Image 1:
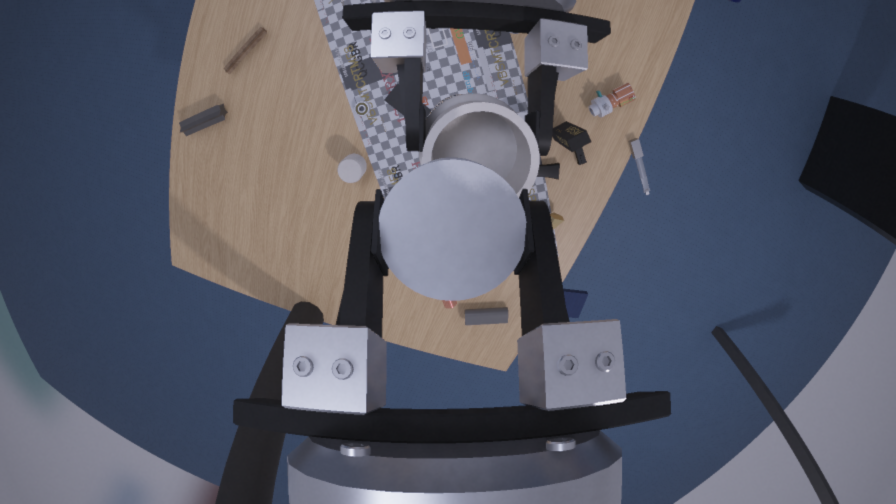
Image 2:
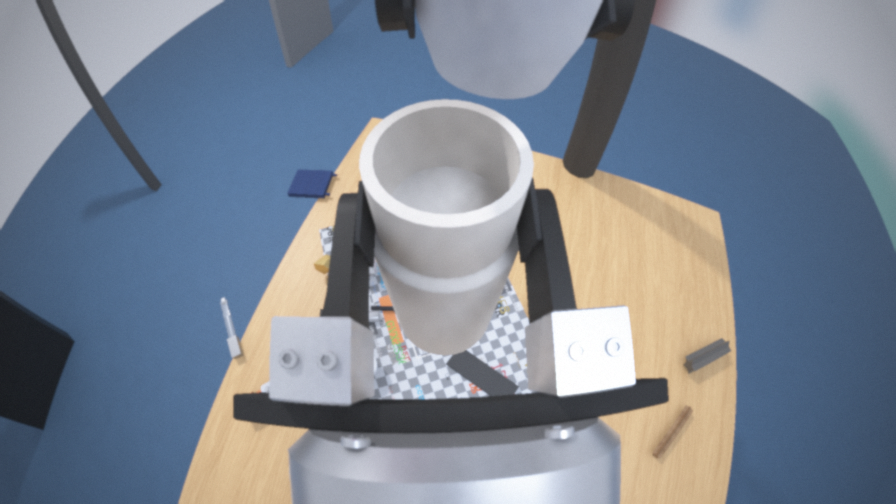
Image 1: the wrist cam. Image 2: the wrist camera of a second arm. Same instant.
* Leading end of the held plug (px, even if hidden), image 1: [451, 207]
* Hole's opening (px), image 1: [481, 161]
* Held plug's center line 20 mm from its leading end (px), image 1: [452, 231]
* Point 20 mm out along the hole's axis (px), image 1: [490, 175]
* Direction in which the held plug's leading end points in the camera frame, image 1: [0.00, -0.38, 0.93]
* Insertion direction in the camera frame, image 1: [-0.02, -0.42, 0.91]
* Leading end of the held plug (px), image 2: [494, 61]
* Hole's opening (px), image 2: [446, 152]
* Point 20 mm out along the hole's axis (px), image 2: [447, 76]
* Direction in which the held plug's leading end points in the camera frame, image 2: [-0.04, 0.42, 0.90]
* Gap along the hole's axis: 17.1 mm
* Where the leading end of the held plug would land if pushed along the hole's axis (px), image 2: [486, 121]
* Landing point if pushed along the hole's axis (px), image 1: [450, 191]

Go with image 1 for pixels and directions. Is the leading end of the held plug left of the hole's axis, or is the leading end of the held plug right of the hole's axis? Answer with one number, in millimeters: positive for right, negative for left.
-10.0

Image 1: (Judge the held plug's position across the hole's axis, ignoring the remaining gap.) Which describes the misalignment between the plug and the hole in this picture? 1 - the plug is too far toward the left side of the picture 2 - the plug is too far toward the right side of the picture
1

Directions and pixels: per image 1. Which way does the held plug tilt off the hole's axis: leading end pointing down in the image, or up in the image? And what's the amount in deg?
Down, 3°

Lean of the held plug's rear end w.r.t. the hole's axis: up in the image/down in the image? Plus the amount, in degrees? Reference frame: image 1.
Up, 3°

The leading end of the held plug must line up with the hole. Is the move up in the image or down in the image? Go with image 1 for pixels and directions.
Up

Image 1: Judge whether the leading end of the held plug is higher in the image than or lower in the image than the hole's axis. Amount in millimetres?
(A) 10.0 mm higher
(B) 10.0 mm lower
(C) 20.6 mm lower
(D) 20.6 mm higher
B
